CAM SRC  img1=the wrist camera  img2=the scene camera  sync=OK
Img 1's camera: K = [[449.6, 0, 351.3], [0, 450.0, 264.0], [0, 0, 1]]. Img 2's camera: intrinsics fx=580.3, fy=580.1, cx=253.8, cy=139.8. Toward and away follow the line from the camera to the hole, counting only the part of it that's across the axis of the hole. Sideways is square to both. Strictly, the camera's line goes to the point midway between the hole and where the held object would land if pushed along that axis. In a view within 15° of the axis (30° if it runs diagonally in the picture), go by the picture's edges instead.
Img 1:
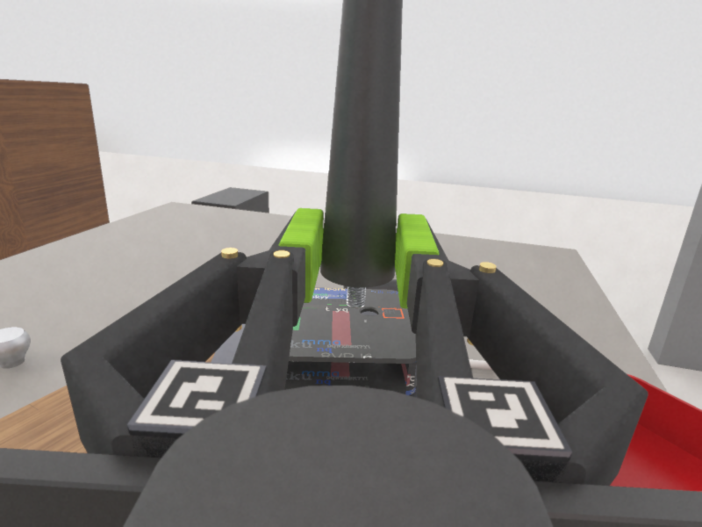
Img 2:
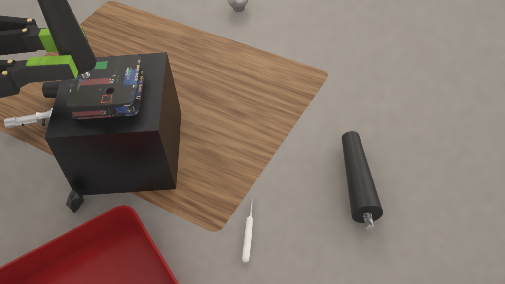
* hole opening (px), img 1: [369, 311]
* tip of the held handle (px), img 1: [355, 304]
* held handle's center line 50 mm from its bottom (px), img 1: [362, 189]
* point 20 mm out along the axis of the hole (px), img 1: [372, 273]
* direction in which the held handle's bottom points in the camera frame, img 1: [-0.05, 0.92, 0.39]
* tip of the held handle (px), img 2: [85, 75]
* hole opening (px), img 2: [109, 90]
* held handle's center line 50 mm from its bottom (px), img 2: [67, 35]
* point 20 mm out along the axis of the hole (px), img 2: [104, 75]
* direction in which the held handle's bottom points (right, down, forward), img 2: [0.11, 0.65, 0.76]
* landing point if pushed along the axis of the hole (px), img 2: [89, 86]
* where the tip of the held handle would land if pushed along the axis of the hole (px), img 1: [354, 332]
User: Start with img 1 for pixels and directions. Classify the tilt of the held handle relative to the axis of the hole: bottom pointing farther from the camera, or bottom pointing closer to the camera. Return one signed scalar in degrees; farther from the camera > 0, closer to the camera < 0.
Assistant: 2
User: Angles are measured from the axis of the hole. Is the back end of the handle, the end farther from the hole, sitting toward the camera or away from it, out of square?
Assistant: Toward the camera
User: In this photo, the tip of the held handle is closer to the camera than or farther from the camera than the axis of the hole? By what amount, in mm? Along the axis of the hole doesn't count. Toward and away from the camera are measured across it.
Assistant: closer, 21 mm
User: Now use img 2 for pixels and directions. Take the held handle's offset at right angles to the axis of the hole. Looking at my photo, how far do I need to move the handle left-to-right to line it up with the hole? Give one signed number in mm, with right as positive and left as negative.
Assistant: +16 mm
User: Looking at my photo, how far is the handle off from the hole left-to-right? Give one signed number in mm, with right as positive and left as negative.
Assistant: -16 mm
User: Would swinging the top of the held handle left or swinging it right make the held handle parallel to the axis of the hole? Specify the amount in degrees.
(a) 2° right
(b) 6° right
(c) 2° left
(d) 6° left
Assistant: a
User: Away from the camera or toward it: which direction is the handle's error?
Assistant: Away from the camera.
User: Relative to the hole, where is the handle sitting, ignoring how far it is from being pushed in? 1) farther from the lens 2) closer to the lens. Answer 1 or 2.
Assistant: 1
